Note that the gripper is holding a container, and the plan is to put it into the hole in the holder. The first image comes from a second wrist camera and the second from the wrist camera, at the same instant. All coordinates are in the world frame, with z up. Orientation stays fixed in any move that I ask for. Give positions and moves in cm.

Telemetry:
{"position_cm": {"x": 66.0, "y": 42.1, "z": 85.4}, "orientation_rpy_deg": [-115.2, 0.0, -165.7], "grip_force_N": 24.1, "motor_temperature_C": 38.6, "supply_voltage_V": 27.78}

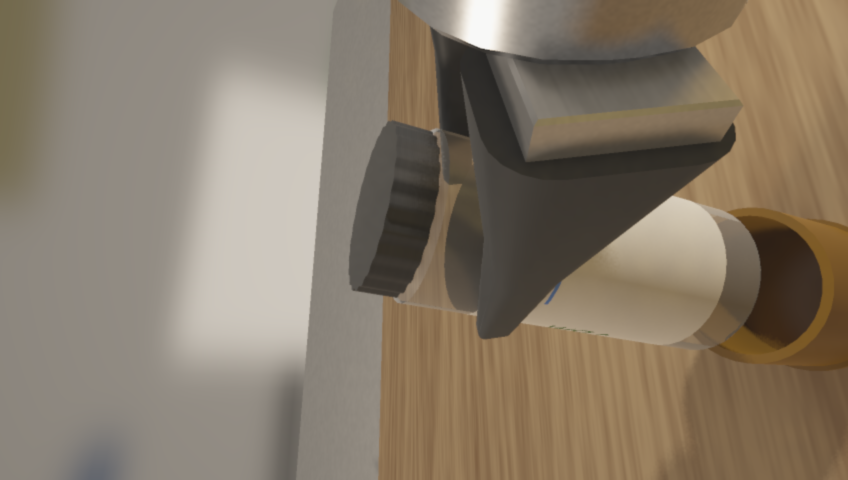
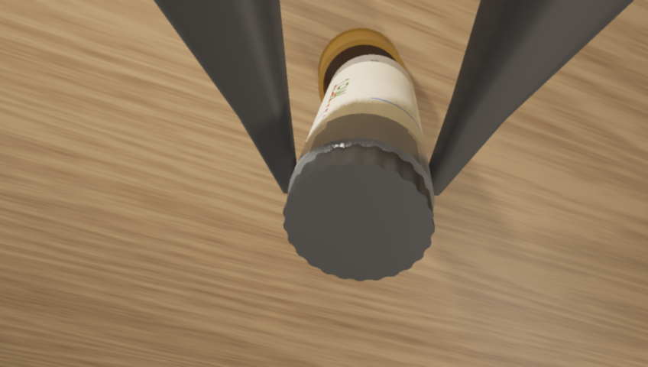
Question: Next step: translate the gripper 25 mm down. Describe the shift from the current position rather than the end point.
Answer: {"x": 0.0, "y": 0.0, "z": -2.5}
